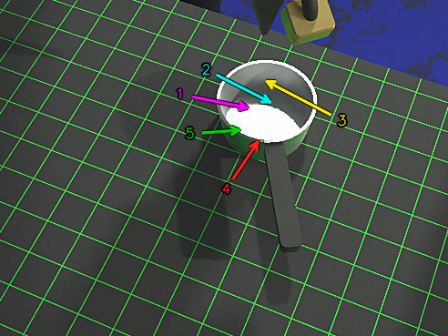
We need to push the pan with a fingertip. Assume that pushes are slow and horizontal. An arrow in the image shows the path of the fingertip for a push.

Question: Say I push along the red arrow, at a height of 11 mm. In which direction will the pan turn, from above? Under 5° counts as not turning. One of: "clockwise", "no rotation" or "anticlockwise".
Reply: no rotation

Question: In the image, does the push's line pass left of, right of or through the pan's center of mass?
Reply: Through it

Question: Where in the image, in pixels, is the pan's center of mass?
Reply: (266, 122)

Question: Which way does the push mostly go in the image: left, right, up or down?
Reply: up
